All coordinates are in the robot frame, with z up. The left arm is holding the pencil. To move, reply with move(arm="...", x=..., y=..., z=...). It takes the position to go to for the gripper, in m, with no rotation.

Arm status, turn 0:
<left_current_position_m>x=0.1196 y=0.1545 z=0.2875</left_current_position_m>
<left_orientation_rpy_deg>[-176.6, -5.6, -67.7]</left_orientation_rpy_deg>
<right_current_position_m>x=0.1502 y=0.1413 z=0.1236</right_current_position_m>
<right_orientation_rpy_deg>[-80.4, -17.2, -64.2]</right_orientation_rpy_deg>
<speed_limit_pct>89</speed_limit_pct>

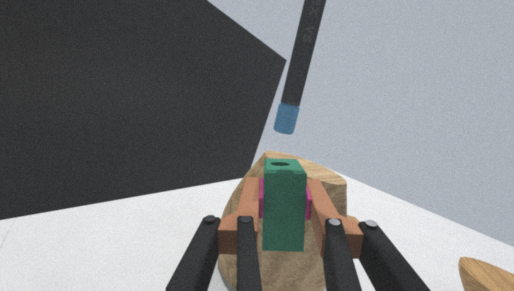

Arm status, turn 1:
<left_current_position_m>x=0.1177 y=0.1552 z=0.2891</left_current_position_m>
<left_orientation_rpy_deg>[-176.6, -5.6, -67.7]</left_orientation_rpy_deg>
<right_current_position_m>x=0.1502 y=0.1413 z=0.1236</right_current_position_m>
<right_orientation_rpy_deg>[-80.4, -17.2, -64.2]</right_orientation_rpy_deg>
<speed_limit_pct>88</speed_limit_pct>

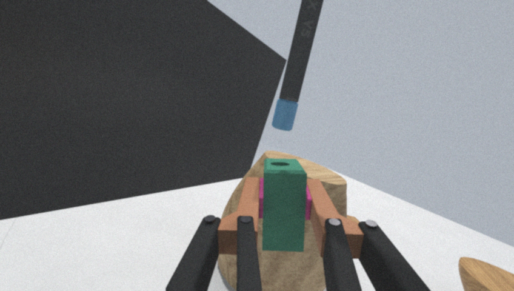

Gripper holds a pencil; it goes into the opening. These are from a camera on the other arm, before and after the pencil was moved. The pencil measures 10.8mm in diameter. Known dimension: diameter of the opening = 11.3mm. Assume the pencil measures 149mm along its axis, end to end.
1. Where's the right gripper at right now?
x=0.1502 y=0.1413 z=0.1236
